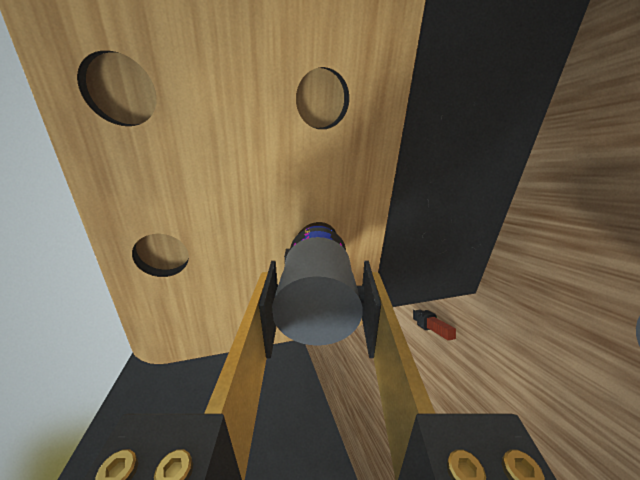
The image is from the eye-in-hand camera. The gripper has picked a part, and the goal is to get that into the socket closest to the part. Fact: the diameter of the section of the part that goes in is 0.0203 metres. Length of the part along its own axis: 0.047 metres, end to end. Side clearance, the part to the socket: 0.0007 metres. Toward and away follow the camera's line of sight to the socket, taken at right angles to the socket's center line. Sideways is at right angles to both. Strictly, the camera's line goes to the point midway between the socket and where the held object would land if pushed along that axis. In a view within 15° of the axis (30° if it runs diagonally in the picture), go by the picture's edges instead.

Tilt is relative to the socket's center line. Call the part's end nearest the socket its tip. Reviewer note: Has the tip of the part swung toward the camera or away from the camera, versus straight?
The tip has swung 7° away from the camera.
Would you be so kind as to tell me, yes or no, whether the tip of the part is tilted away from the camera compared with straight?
Yes
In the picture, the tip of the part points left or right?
right
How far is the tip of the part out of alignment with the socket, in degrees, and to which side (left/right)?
14 degrees, right
